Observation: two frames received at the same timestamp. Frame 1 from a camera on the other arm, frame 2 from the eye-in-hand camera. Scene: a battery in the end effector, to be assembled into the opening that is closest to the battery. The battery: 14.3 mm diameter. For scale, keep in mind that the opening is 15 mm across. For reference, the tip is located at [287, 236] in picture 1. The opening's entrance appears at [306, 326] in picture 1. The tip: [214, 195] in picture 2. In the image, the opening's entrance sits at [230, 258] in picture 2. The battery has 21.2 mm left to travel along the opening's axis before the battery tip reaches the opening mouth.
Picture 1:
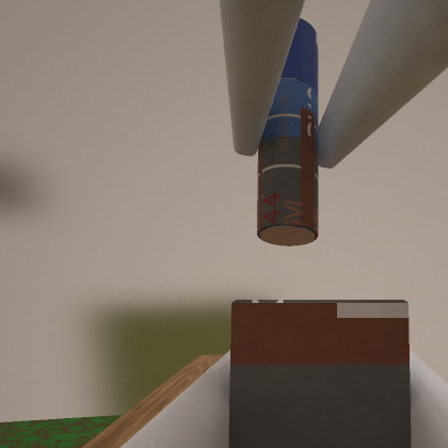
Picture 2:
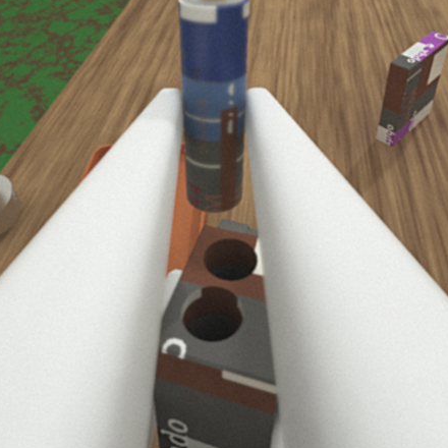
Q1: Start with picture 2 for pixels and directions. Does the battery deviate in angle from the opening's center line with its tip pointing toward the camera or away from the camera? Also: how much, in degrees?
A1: 0.0 degrees
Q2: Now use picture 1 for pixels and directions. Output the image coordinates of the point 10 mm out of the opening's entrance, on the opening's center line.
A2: [306, 284]
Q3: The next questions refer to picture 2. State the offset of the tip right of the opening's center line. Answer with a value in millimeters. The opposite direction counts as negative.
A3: -4.4
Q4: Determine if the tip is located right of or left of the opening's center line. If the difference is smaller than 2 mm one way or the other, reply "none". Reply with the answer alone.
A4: left
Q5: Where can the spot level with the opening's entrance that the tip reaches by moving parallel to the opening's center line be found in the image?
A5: [214, 255]
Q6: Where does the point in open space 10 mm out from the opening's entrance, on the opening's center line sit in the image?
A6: [231, 230]
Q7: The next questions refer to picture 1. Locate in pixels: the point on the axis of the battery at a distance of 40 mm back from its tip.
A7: [288, 77]
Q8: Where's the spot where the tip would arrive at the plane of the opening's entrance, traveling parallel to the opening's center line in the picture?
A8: [286, 326]
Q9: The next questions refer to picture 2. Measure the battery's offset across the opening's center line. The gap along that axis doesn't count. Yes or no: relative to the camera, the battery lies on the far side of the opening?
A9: Yes
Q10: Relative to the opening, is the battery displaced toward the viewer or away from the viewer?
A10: Away from the viewer
